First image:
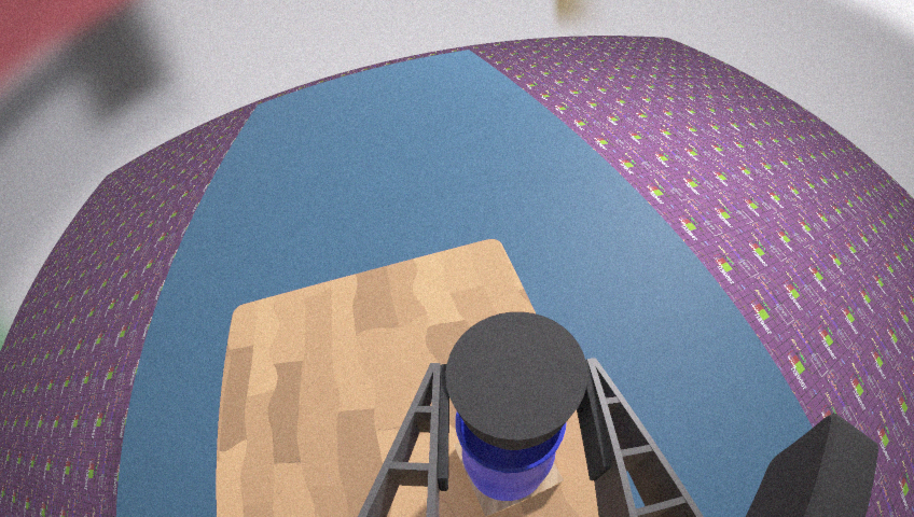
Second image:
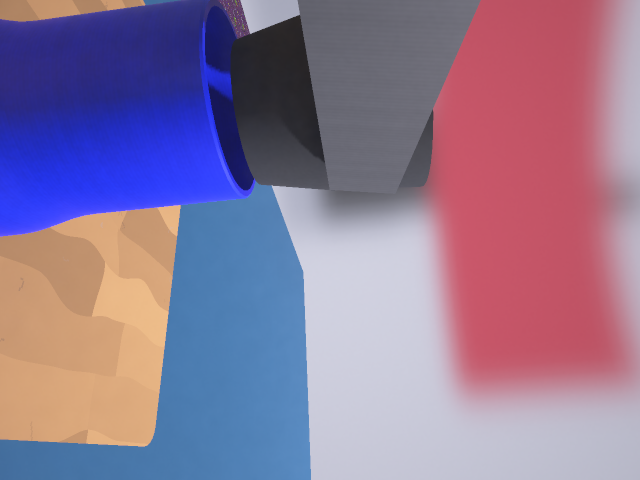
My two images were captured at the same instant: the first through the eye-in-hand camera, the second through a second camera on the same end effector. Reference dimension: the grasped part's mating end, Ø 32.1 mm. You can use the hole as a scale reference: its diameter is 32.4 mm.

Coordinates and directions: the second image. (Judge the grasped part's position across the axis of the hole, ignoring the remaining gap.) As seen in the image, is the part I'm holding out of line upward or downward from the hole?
downward

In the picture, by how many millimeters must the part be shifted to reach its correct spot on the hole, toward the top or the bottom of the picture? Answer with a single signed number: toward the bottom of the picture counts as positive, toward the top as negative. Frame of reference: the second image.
-2.4 mm
